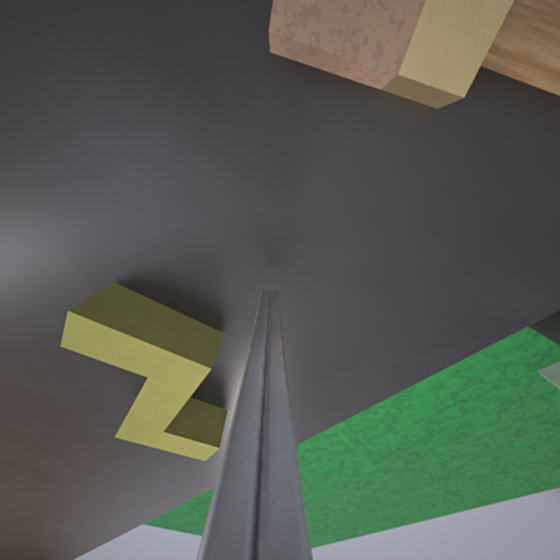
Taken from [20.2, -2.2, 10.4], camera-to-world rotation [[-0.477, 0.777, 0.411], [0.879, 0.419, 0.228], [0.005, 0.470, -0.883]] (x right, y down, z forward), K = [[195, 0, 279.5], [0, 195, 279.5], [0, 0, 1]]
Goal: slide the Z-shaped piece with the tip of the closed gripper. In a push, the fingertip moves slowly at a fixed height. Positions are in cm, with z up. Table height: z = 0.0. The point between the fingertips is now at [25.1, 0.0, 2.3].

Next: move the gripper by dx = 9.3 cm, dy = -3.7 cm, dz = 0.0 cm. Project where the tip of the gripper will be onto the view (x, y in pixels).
[154, 381]

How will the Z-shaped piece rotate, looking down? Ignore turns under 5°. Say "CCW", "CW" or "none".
CCW
